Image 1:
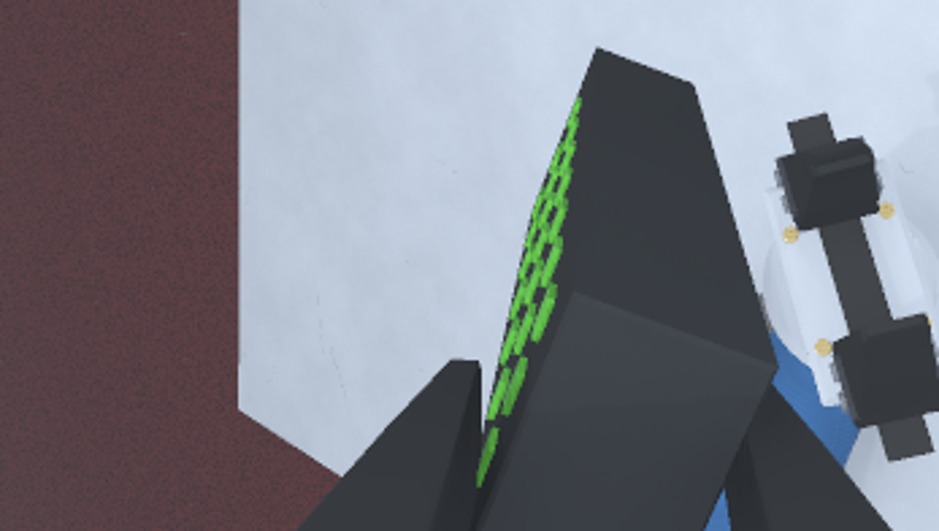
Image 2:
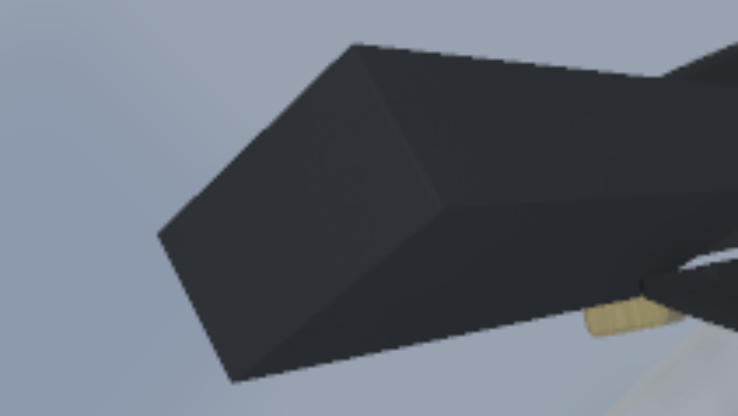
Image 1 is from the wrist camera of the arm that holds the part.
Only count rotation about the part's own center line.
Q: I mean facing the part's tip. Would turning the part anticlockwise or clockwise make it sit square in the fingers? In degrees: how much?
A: clockwise, 20 deg
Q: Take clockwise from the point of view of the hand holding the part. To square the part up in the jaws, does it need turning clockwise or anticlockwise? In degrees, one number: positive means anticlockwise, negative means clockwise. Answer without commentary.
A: 20
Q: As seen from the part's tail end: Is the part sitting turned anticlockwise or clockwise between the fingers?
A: clockwise
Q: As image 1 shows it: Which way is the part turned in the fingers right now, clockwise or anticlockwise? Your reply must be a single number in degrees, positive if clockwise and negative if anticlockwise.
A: 20
